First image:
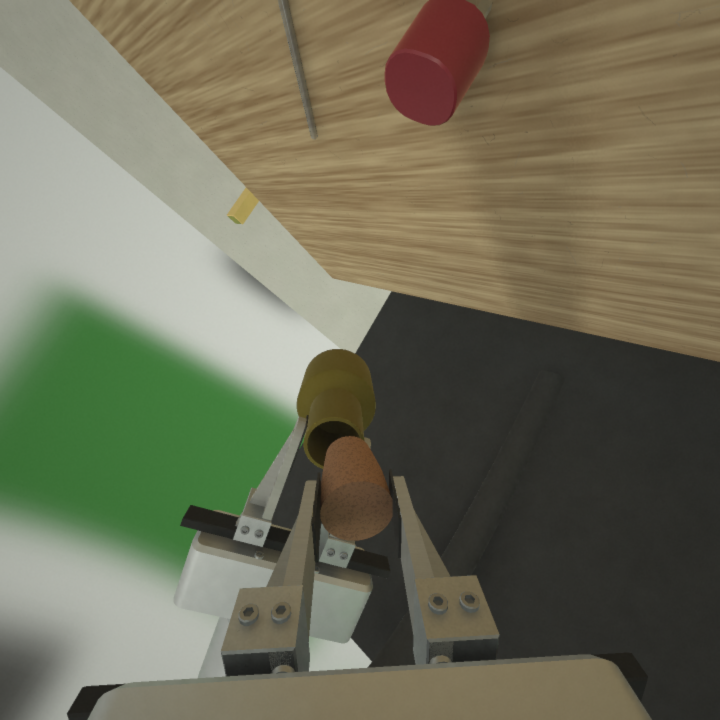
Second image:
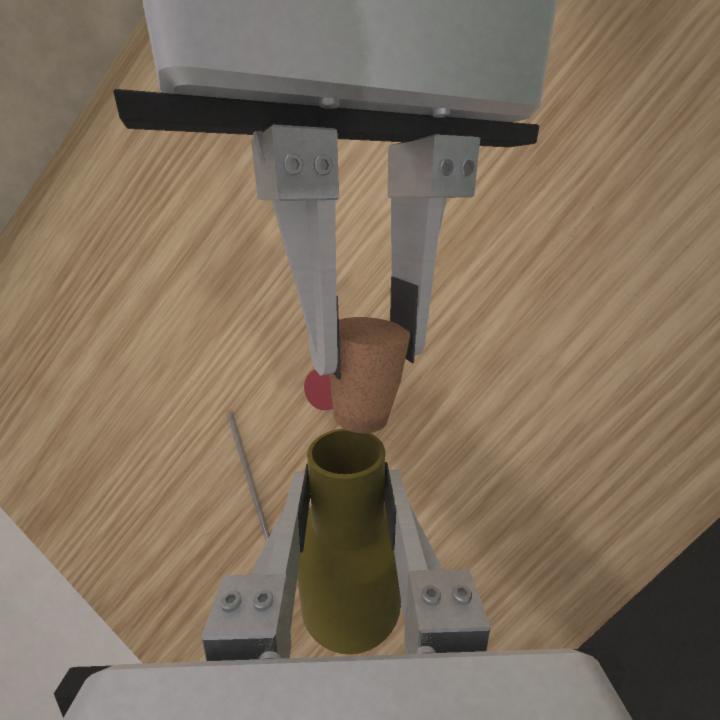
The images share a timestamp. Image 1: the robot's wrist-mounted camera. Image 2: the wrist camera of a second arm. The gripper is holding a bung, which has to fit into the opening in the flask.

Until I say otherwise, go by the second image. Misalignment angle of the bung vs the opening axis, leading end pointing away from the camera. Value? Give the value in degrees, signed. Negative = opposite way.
0.7

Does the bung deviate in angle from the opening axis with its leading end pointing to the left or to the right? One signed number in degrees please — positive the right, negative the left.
-5.8

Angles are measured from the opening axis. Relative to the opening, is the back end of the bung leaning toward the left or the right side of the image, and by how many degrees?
Toward the right side, 5.8 degrees

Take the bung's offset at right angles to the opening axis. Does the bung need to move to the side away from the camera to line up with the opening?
No

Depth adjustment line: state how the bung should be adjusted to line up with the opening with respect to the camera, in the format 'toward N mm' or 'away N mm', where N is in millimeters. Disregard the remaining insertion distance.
toward 4 mm

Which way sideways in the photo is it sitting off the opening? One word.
right
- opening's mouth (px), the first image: (334, 445)
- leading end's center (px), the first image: (348, 455)
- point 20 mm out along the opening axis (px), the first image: (332, 466)
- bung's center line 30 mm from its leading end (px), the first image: (355, 497)
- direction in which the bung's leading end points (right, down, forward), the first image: [-0.13, -0.35, 0.93]
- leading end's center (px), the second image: (360, 417)
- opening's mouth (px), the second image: (346, 450)
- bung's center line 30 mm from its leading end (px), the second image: (367, 350)
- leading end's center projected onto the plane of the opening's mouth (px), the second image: (361, 443)
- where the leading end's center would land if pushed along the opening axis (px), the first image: (348, 441)

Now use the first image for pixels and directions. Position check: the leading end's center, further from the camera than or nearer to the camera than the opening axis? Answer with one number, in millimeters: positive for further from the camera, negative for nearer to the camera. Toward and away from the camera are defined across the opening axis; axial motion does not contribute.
-2

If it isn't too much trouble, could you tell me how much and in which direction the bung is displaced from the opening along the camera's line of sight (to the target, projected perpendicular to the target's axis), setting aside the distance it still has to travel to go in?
2 mm toward the camera
